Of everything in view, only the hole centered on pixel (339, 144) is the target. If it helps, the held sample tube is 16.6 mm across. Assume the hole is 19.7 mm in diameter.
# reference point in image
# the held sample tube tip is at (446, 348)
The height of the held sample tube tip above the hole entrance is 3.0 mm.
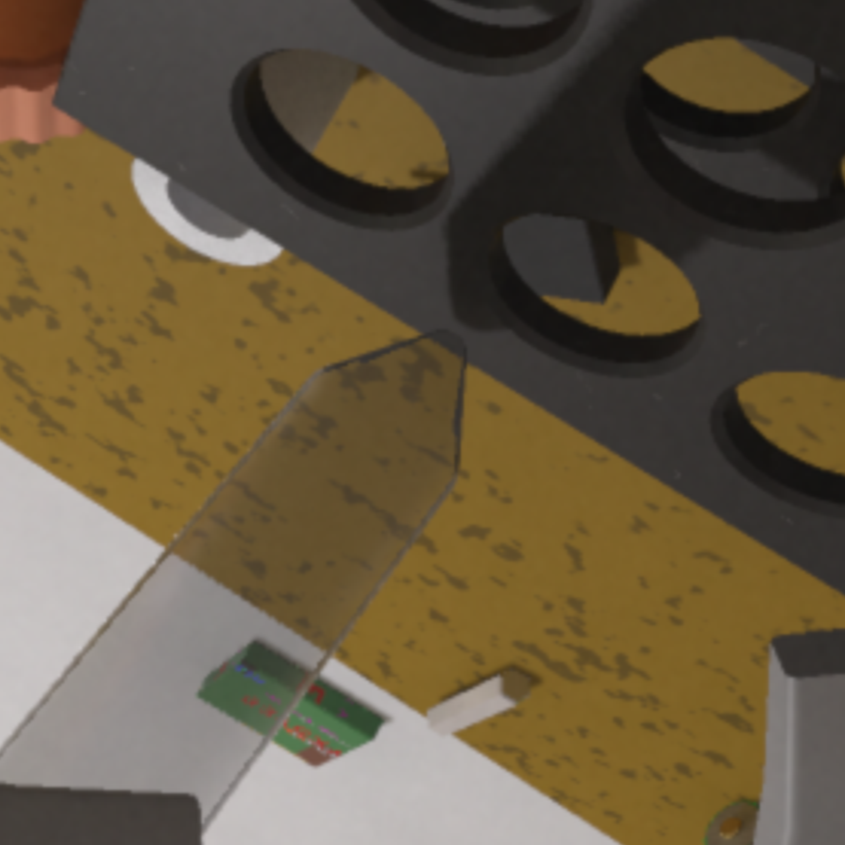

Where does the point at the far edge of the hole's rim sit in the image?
(313, 203)
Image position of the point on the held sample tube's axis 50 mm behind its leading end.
(178, 693)
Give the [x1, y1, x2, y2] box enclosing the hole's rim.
[239, 57, 443, 223]
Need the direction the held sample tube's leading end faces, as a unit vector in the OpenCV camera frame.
[0.53, -0.67, 0.53]
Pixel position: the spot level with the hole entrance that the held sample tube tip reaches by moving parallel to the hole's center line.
(459, 323)
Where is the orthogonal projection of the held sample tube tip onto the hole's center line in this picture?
(324, 170)
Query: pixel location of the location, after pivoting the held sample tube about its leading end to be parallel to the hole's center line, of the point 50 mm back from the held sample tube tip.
(210, 794)
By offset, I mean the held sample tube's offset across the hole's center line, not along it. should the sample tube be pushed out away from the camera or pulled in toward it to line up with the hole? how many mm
pulled in toward the camera, 15.5 mm
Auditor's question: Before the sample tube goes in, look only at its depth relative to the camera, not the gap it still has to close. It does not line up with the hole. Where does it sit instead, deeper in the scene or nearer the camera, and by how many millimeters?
Deeper in the scene, 15.5 mm
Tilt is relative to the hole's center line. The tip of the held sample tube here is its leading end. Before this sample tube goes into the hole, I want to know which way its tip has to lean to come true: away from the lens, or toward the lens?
Toward the lens
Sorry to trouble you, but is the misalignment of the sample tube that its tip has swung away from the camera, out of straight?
Yes
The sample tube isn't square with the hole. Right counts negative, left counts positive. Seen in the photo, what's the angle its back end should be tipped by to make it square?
-8°
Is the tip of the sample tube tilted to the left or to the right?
The tip is tilted to the right.
